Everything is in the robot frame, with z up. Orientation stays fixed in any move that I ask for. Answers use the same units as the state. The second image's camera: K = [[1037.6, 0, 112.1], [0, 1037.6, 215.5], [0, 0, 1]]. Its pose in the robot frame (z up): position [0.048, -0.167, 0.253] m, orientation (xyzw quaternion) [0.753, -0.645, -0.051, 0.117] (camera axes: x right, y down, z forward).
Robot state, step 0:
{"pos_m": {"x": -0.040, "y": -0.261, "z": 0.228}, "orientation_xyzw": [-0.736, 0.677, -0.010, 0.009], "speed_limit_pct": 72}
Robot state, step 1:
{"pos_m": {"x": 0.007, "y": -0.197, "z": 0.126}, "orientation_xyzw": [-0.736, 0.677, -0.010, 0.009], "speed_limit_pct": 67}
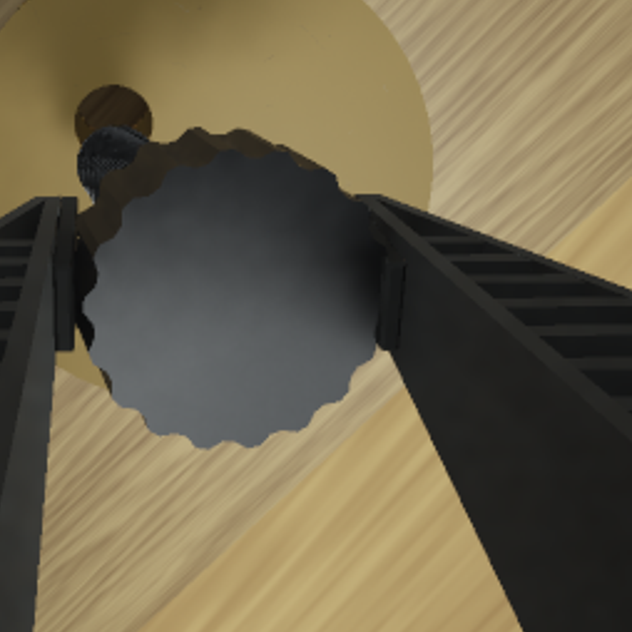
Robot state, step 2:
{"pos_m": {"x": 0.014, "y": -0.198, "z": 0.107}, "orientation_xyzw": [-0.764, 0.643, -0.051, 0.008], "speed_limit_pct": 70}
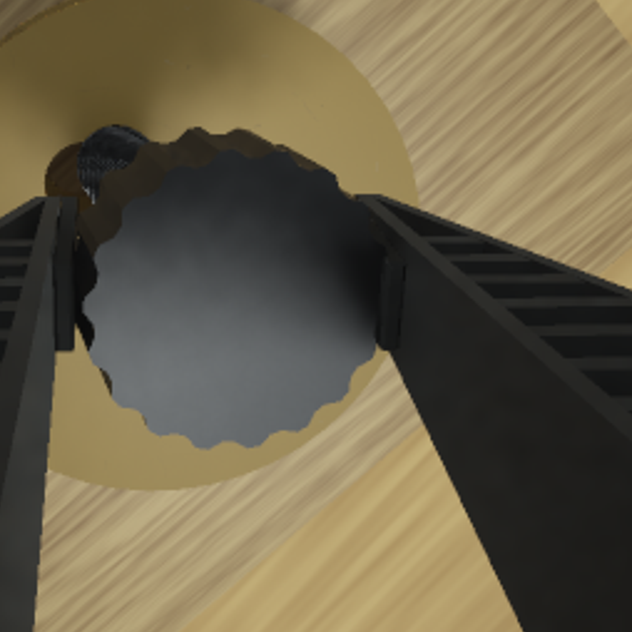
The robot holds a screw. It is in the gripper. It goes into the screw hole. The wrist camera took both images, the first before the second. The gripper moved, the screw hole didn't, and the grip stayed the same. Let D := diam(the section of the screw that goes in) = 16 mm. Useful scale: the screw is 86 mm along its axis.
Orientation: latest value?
[-0.764, 0.643, -0.051, 0.008]
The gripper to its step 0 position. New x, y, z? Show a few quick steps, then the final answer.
Now at {"x": 0.014, "y": -0.198, "z": 0.107}
Move by {"x": -0.054, "y": -0.063, "z": 0.121}
x: 0.014 - 0.054 = -0.040
y: -0.198 - 0.063 = -0.261
z: 0.107 + 0.121 = 0.228
=> {"x": -0.040, "y": -0.261, "z": 0.228}
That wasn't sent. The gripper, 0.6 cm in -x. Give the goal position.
{"x": 0.008, "y": -0.198, "z": 0.107}
